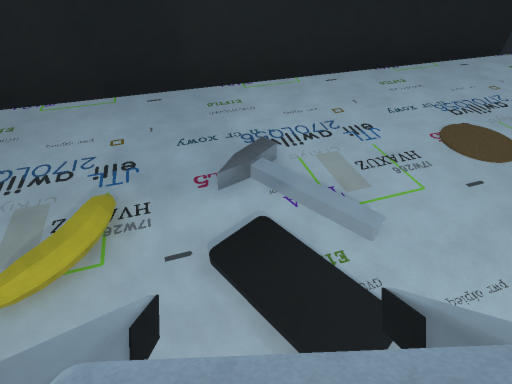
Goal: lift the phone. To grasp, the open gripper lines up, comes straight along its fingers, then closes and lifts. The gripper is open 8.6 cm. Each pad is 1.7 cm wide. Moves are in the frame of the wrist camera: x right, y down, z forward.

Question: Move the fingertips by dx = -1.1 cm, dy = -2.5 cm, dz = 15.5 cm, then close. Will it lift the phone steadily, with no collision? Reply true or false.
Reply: false

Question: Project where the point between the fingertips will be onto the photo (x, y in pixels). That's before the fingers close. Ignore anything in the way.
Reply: [251, 215]
